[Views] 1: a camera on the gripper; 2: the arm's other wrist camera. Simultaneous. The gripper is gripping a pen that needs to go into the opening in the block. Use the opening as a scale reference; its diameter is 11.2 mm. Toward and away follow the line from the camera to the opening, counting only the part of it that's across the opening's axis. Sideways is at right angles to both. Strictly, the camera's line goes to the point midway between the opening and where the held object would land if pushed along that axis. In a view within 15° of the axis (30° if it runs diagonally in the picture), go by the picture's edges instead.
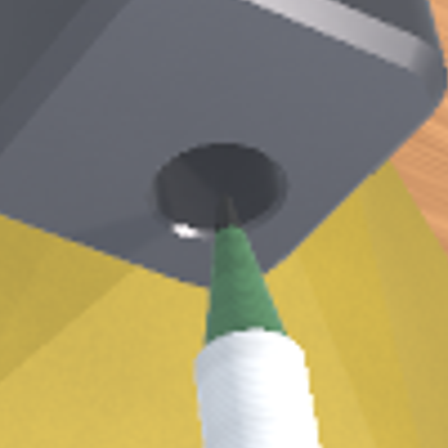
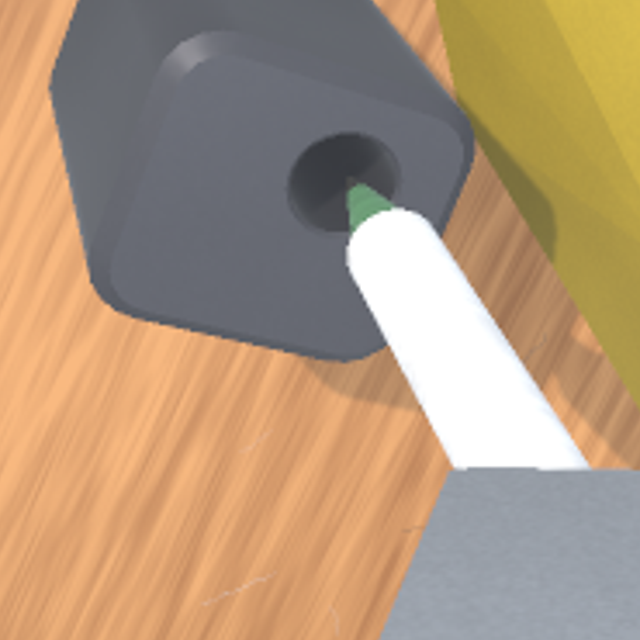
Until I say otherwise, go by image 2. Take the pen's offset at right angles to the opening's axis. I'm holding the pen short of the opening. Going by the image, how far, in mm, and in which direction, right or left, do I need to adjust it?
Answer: 1 mm, left
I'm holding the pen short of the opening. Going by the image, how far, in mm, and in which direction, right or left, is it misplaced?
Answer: 1 mm, right
